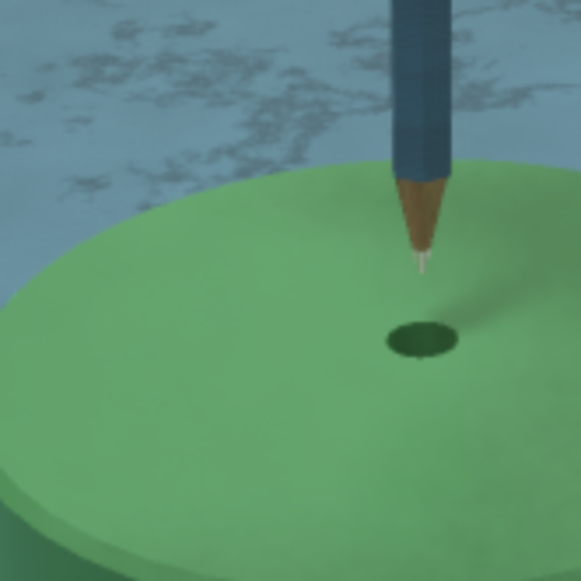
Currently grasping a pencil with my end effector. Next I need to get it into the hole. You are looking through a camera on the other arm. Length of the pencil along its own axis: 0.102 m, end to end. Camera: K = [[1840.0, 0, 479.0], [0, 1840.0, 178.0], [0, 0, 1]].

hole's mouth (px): (422, 339)
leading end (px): (421, 272)
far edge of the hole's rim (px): (421, 321)
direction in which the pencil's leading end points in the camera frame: [-0.01, 0.93, 0.37]
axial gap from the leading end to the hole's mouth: 9.4 mm
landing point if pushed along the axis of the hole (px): (423, 337)
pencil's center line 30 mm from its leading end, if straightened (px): (413, 48)
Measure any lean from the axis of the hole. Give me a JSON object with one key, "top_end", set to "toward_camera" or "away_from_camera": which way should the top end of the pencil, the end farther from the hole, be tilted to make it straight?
{"top_end": "toward_camera"}
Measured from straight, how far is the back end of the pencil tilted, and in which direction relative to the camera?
3°, away from the camera
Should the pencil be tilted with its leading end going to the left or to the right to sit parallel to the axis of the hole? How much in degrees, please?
right, 2 deg
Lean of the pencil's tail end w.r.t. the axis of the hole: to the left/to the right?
right
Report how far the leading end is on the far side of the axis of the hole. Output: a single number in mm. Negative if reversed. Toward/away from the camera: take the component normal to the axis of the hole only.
0.5
